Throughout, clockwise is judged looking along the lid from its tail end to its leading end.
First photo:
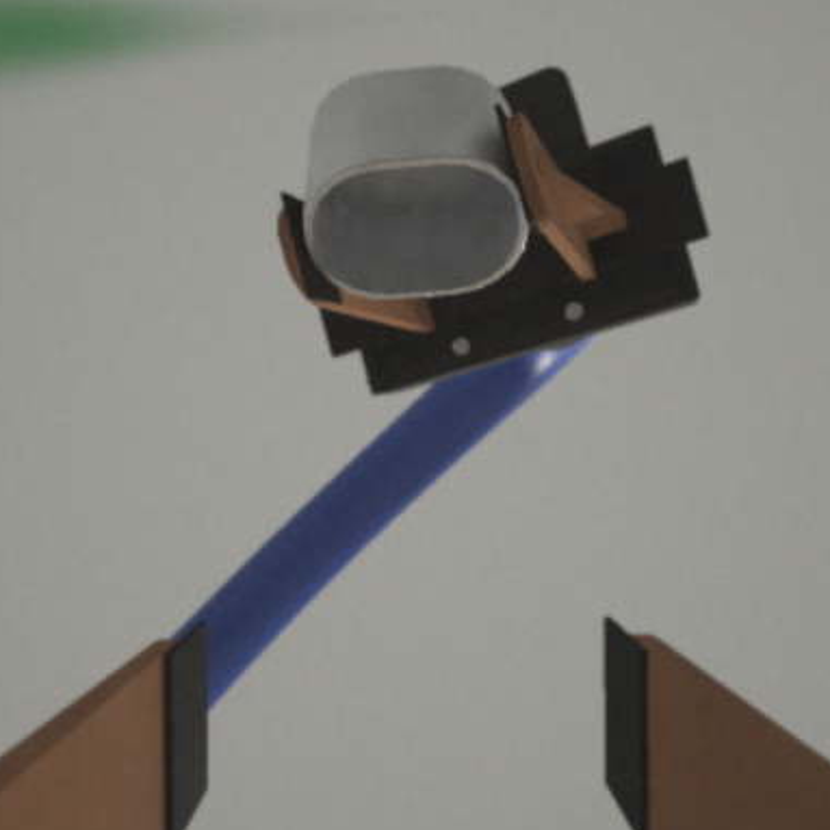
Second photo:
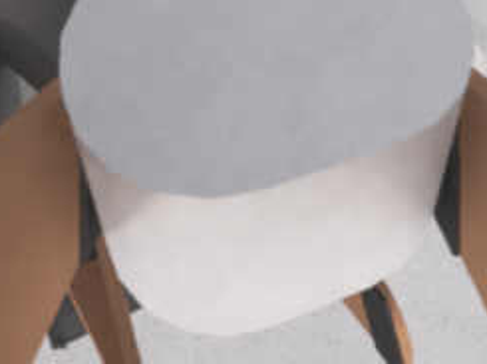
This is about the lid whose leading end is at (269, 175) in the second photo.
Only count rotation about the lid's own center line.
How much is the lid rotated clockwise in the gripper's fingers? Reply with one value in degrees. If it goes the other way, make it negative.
-19
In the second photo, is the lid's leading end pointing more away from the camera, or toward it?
away
